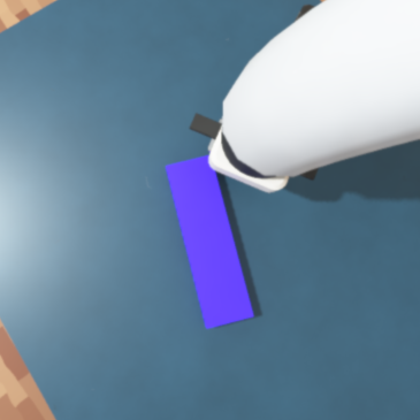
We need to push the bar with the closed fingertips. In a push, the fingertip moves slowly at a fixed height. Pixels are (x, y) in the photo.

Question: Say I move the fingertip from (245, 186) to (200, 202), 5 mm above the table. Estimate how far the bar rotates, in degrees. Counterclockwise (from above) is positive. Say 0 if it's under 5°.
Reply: 26
